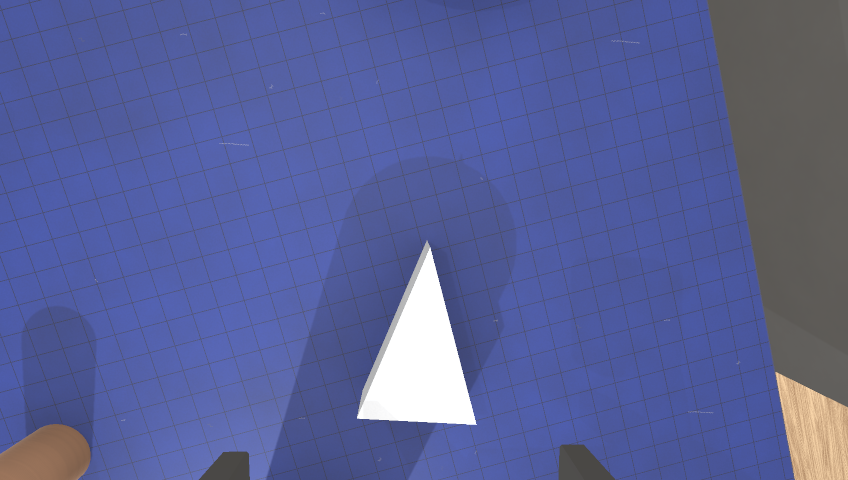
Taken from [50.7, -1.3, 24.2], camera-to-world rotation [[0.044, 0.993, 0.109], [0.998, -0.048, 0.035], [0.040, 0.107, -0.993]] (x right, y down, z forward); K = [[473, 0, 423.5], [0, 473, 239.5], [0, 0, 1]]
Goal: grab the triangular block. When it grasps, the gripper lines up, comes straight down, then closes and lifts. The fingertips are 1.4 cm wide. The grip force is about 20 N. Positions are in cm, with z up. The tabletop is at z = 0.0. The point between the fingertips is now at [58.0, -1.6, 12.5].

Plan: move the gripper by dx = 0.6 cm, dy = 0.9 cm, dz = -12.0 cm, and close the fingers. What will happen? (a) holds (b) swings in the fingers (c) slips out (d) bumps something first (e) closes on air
a

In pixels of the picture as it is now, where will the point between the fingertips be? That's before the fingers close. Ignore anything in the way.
[423, 343]

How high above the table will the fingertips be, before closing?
0.6 cm
